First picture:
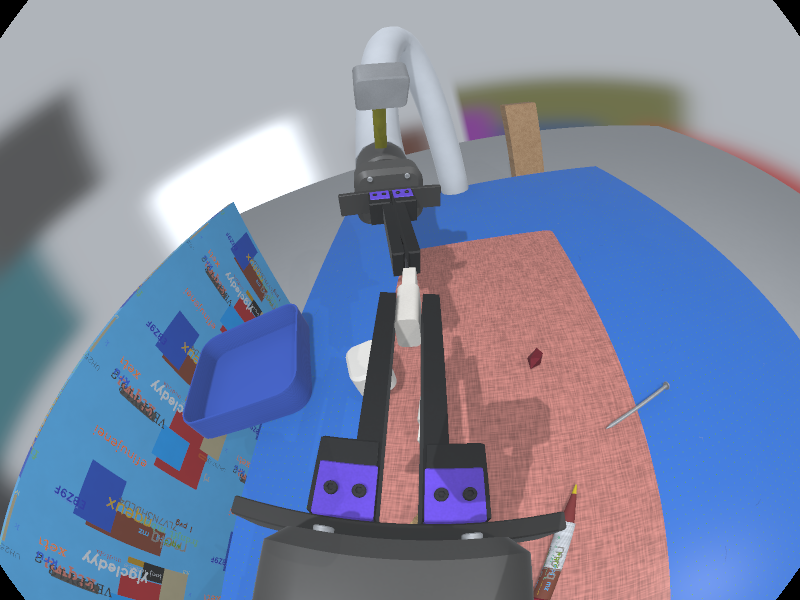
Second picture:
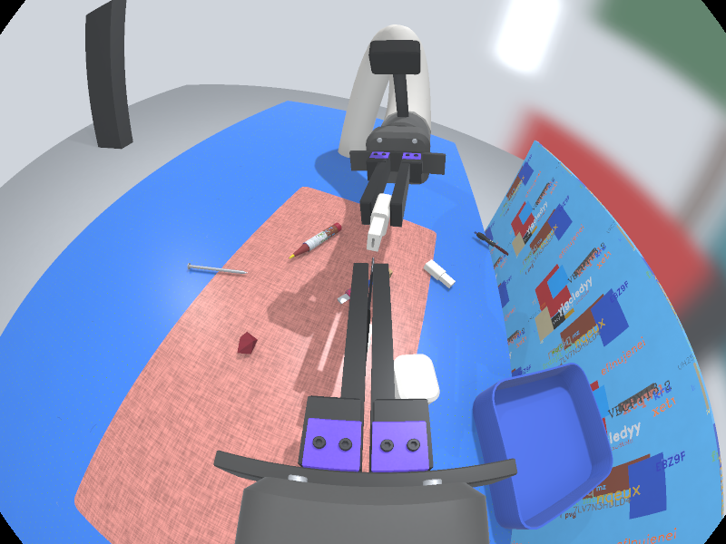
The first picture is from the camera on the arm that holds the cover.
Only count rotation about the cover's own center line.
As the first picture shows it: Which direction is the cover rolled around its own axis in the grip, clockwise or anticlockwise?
anticlockwise

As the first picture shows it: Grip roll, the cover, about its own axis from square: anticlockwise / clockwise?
anticlockwise

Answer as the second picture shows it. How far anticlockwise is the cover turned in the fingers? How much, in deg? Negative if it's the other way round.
-8

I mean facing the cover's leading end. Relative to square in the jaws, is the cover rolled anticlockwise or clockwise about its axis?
clockwise

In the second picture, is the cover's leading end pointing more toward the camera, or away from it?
toward
